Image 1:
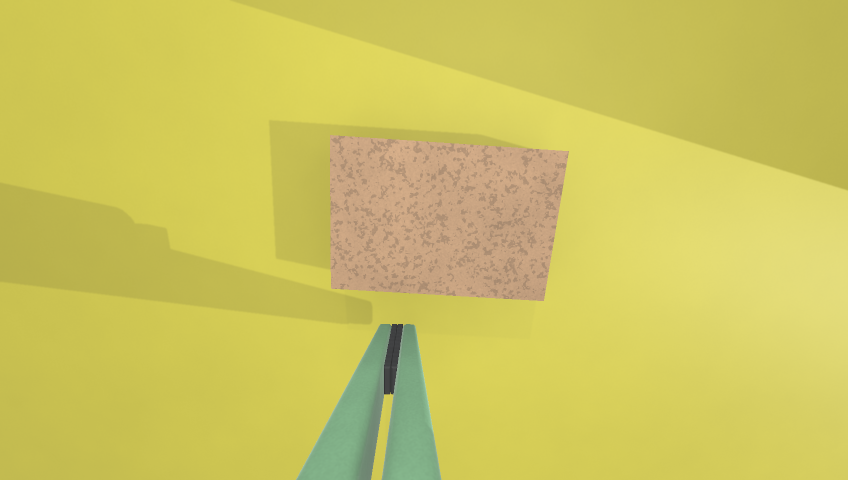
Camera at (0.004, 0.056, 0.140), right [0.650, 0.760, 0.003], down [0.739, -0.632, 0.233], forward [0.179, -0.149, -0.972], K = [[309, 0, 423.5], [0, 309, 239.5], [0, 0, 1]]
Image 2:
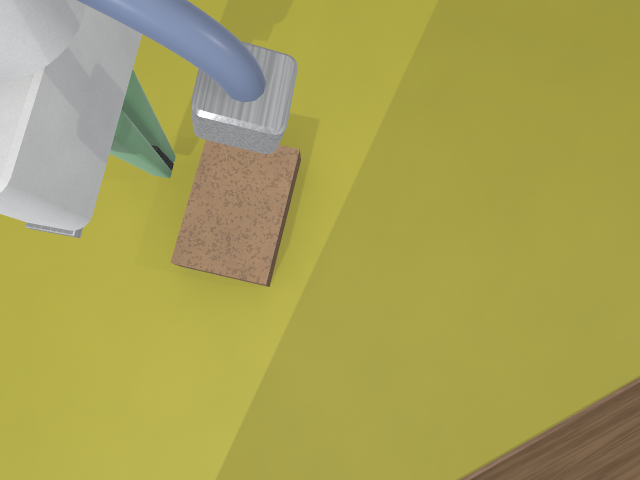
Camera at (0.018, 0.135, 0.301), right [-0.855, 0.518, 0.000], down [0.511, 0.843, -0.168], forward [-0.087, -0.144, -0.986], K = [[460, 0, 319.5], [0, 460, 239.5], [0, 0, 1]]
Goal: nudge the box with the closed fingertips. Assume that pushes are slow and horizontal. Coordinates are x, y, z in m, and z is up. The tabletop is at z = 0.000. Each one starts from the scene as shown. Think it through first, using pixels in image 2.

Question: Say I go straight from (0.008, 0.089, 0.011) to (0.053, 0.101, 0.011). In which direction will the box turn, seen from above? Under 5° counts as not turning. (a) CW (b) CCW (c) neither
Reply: Center of mass: (239, 208)
Path: (294, 247) to (243, 299)
Looking along the push, its line passes 0.044 m left of the center of mass.
Pushing on the left turns it clockwise.
Answer: a

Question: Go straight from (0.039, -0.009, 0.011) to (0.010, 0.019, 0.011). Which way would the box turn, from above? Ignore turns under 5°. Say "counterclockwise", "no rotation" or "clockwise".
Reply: Center of mass: (239, 208)
Path: (180, 146) to (238, 159)
Looking along the push, its line passes 0.032 m left of the center of mass.
Pushing on the left turns it clockwise.
Answer: clockwise

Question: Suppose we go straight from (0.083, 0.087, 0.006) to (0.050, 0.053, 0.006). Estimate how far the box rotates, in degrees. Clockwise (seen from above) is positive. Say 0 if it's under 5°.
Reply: Center of mass: (239, 208)
Path: (193, 306) to (212, 234)
Looking along the push, its line passes 0.013 m left of the center of mass.
Pushing on the left turns it clockwise.
Answer: 8

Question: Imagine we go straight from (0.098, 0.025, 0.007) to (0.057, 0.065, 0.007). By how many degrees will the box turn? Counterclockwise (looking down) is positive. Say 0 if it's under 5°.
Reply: Center of mass: (239, 208)
Path: (126, 235) to (211, 255)
Looking along the push, its line passes 0.033 m right of the center of mass.
Pushing on the right turns it counterclockwise.
Answer: 23
